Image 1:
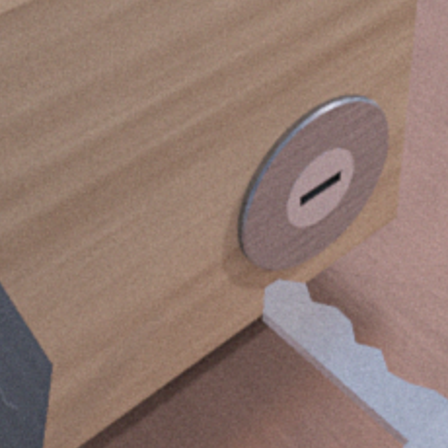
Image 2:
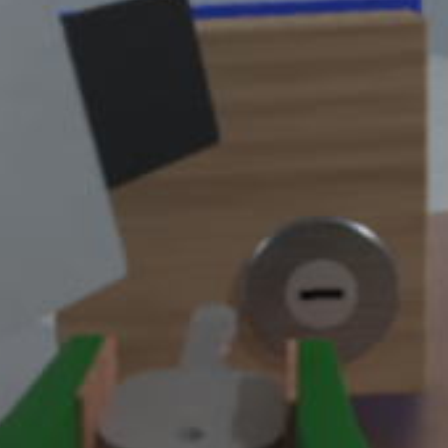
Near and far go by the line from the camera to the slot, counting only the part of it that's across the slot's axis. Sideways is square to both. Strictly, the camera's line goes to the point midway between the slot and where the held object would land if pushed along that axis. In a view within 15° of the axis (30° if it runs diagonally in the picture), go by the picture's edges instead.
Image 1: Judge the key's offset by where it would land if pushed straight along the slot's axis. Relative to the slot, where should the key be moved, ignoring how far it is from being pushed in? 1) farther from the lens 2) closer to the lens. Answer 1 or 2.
1

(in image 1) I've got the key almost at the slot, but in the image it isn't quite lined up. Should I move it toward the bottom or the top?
top

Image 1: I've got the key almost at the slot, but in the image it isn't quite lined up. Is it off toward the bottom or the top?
bottom

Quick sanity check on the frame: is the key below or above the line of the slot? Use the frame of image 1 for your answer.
Below
